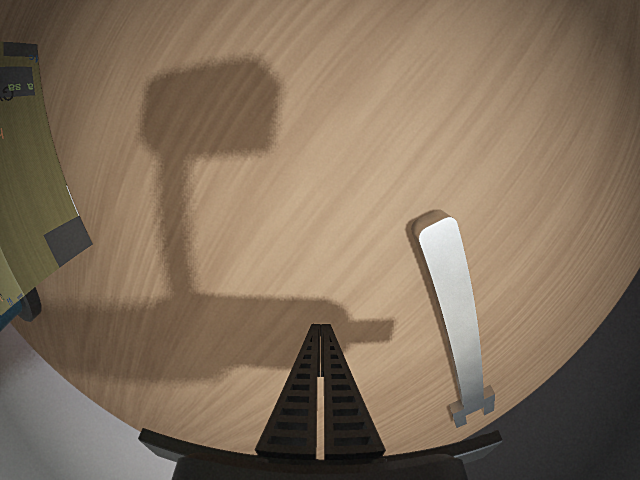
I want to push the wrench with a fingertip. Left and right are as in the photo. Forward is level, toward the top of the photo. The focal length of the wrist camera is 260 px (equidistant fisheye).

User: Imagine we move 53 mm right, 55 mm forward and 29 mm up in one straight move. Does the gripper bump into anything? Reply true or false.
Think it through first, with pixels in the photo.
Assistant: Path of the gripper's tip: (320, 326) to (461, 263)
Height above the table: 8 mm to 37 mm
Nothing is in the way.
Answer: false

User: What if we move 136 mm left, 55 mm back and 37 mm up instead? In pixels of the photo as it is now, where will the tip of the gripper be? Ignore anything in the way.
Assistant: (129, 398)

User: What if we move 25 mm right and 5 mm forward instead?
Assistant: (366, 318)

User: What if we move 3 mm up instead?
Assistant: (320, 329)

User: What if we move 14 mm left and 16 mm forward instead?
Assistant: (293, 304)

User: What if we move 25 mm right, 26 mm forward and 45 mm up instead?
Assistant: (390, 355)

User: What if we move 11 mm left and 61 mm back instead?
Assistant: (304, 387)
